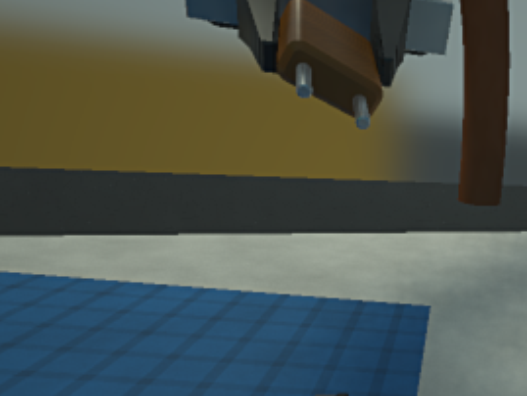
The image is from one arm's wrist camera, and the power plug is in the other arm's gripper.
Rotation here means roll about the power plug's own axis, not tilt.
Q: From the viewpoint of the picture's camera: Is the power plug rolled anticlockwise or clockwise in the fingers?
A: clockwise
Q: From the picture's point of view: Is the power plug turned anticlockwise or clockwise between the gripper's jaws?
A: clockwise
